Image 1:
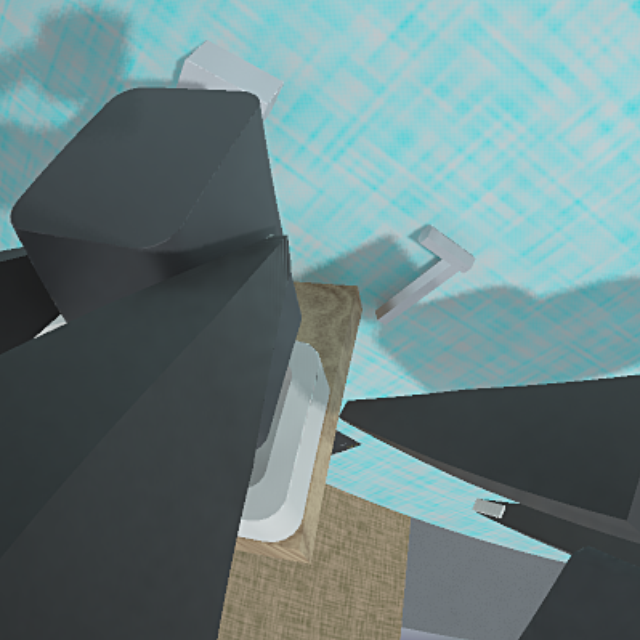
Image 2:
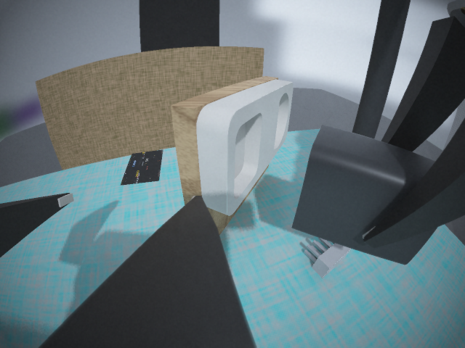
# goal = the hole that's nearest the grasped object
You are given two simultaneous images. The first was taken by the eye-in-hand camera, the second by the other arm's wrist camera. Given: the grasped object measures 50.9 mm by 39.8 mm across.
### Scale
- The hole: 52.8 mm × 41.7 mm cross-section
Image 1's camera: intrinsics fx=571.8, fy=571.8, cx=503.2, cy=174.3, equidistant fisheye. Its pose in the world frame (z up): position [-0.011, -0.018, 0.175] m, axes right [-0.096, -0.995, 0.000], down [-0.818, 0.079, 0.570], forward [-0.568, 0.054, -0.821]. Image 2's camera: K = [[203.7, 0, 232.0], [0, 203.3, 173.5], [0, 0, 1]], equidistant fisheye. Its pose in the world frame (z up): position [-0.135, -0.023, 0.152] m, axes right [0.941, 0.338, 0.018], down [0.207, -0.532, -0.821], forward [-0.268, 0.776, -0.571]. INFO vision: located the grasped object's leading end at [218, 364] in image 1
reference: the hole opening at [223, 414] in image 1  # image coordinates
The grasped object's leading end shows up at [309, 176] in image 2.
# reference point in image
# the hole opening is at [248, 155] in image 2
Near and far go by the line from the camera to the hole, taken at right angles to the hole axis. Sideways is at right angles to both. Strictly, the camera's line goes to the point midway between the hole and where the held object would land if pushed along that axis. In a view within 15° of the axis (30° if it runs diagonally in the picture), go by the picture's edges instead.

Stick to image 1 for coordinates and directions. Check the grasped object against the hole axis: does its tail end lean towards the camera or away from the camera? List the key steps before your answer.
If it were straight, the grasped object would be seen about 42° from end-on
It's seen about 39° from end-on
Its tail end leans 42 - 39 = 3° towards the camera, so its leading end points away from the camera
Answer: towards

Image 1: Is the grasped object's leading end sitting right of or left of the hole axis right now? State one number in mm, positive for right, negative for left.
6.5

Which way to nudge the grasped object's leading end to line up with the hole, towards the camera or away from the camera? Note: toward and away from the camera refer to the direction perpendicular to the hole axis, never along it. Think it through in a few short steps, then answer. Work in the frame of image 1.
Image 1: leading end at [218, 364], hole at [223, 414]
Image 2: leading end at [309, 176], hole at [248, 155]
Let g be the gap along the axis, d the offset away from image 1's camera, and s the offset to the right in image 1
s ≈ 6.5 mm
In image 1 it looks 12.6 mm out along the axis: 0.61 g + 0.79 d - 0.02 s = 12.6
In image 2 it looks 34.2 mm out along the axis: 0.95 g + 0.31 d - 0.09 s = 34.2
Solving: g = 41.9 mm, d = -16.3 mm
Answer: away
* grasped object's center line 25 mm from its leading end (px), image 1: [192, 305]
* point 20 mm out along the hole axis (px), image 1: [204, 381]
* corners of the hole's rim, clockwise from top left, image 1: [196, 348], [296, 361], [260, 492], [148, 467]
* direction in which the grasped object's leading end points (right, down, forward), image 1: [-0.09, 0.80, 0.59]
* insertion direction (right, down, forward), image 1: [-0.04, 0.82, 0.57]
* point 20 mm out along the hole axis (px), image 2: [277, 163]
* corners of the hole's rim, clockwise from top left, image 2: [235, 129], [262, 110], [257, 172], [233, 203]
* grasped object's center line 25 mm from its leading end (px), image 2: [352, 189]
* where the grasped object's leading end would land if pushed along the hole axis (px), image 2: [238, 156]
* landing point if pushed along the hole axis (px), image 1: [259, 439]

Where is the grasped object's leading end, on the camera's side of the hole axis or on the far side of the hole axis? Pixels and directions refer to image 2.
camera's side

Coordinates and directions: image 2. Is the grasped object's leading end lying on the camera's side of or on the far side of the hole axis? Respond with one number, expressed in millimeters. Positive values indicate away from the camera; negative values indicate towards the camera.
-17.2
